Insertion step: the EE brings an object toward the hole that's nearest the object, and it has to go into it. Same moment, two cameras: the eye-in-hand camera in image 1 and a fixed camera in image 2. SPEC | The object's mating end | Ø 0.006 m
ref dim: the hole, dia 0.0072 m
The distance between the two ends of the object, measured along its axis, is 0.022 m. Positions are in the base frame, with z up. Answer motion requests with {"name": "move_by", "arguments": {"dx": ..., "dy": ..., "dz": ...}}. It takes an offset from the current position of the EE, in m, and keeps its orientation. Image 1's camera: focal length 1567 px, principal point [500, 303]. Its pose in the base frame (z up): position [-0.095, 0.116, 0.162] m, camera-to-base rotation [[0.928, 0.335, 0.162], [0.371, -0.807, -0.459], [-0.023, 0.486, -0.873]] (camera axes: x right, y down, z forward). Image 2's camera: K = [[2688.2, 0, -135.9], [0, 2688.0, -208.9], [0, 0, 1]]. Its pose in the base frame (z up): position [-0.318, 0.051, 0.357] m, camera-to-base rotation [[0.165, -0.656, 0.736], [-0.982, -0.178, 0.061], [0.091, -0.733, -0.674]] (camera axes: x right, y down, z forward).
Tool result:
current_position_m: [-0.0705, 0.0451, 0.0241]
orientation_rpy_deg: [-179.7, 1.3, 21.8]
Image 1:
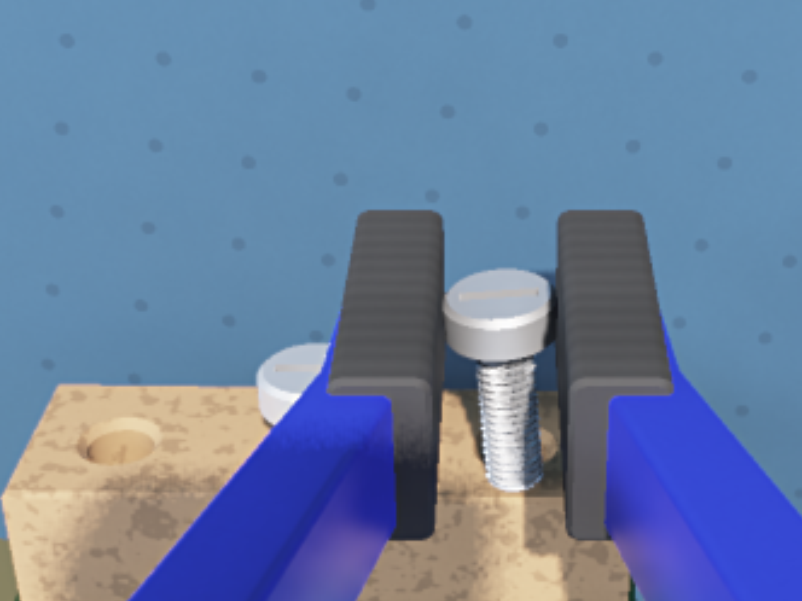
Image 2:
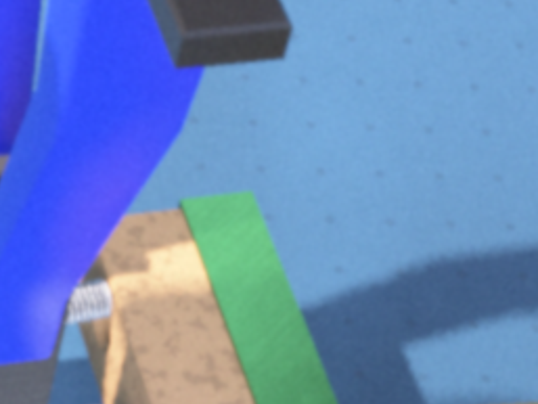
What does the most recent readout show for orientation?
[-179.7, 1.3, 21.8]

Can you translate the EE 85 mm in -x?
{"name": "move_by", "arguments": {"dx": -0.0850, "dy": 0.0000, "dz": 0.0000}}

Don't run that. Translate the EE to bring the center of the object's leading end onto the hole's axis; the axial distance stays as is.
{"name": "move_by", "arguments": {"dx": -0.0002, "dy": -0.0001, "dz": -0.0060}}
